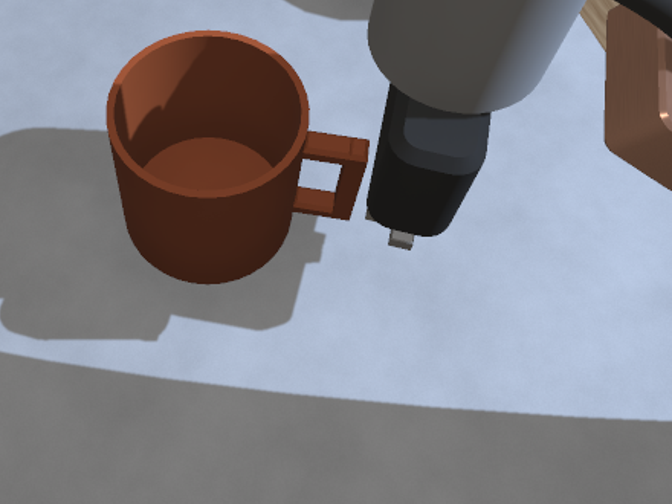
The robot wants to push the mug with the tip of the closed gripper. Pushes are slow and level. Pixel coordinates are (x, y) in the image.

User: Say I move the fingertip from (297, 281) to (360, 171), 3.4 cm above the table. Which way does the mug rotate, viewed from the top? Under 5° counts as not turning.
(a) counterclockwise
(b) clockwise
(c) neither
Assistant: a

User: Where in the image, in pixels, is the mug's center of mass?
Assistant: (219, 171)

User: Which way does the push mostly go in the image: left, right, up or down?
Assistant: up
